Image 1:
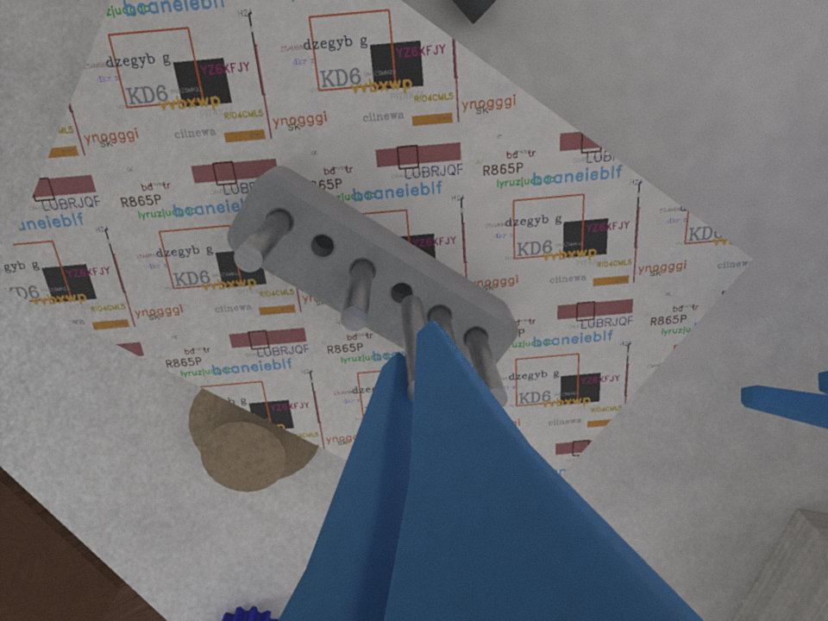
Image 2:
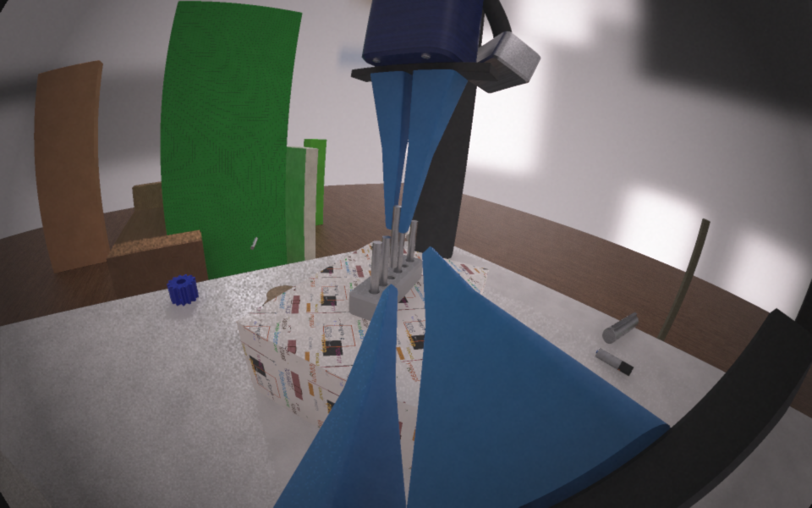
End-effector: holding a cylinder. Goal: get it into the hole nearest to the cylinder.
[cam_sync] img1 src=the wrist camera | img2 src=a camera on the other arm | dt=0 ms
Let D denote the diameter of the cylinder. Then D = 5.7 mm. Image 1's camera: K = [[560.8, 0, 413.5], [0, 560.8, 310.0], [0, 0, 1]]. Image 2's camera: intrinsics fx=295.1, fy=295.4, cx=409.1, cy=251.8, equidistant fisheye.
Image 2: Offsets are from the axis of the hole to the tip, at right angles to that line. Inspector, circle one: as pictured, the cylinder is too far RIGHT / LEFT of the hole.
Right
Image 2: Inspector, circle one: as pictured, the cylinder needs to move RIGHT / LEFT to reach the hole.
Left
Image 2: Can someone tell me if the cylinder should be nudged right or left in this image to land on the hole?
It should be nudged left.
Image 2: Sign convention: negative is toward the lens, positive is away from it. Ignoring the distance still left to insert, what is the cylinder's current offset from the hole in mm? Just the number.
-2
